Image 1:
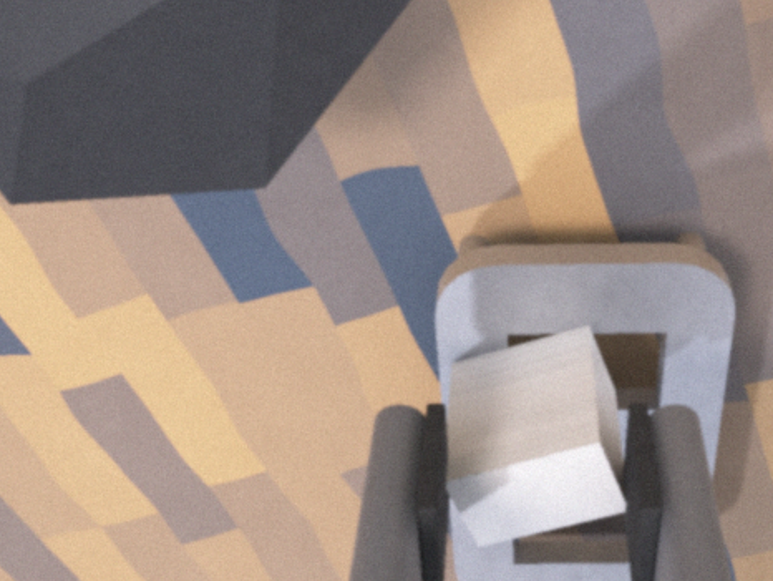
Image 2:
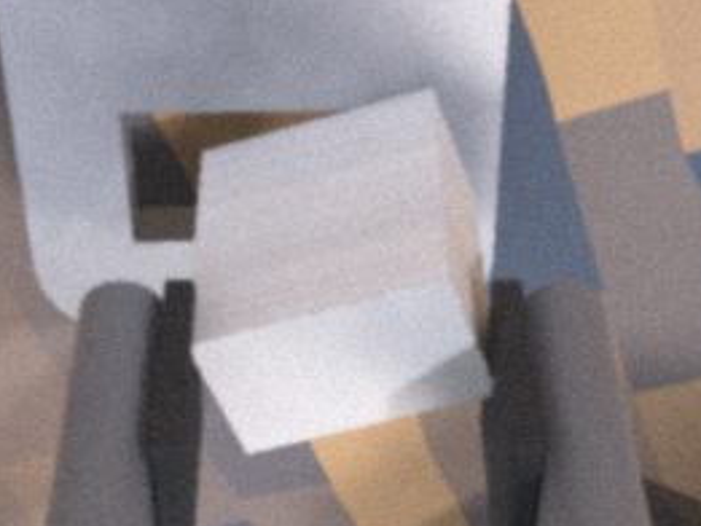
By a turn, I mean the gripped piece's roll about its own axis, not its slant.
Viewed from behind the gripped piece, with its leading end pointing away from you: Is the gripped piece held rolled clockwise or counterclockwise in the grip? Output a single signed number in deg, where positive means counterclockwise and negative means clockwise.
19.6
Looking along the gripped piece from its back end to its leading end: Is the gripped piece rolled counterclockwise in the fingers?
Yes
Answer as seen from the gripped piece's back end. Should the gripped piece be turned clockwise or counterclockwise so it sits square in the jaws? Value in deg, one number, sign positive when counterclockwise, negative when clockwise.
-19.6
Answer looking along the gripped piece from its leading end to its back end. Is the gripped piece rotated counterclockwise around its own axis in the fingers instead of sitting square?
No
